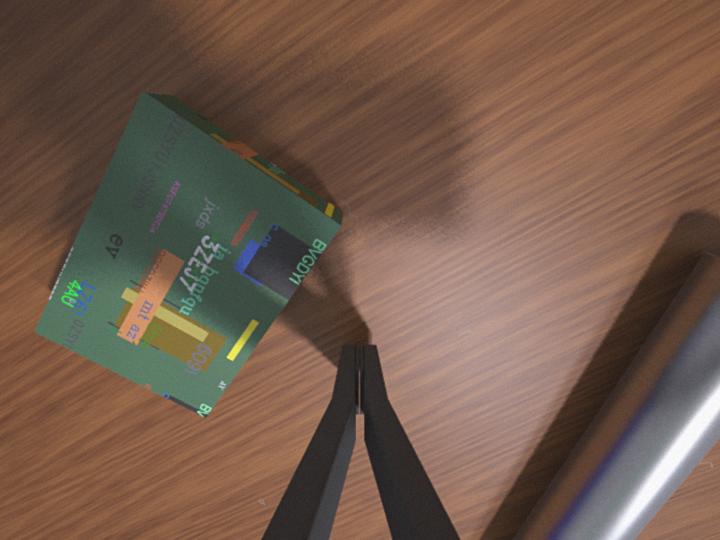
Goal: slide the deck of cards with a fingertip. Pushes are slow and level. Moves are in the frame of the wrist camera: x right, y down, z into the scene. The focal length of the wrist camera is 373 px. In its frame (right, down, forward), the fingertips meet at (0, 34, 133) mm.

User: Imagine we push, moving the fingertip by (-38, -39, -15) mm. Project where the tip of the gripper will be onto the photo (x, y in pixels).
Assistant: (238, 254)

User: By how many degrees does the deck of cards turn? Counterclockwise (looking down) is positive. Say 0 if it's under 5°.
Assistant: 26

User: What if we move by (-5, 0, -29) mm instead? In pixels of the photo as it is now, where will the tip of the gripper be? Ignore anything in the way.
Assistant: (340, 392)
